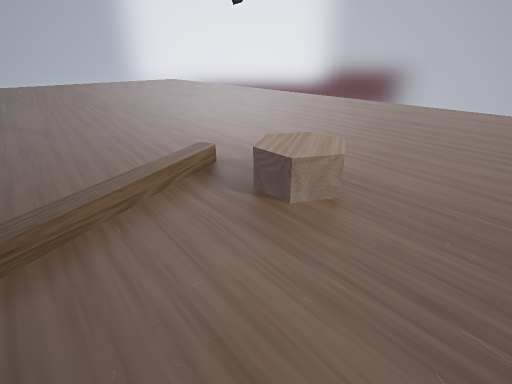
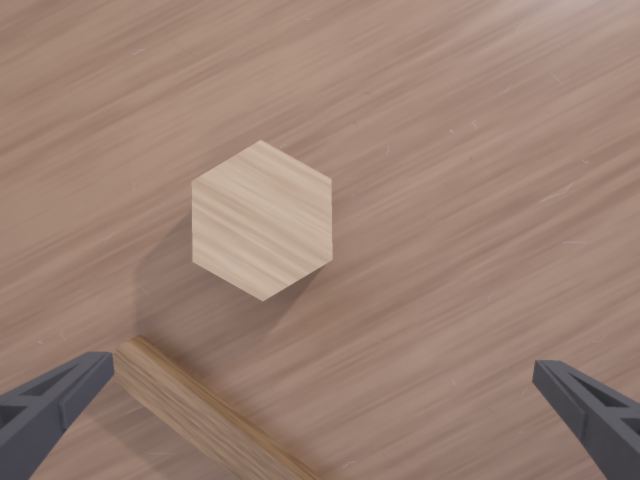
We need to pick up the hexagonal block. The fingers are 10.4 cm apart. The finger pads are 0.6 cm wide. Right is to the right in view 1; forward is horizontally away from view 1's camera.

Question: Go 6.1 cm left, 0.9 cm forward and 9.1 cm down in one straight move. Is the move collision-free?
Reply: Yes
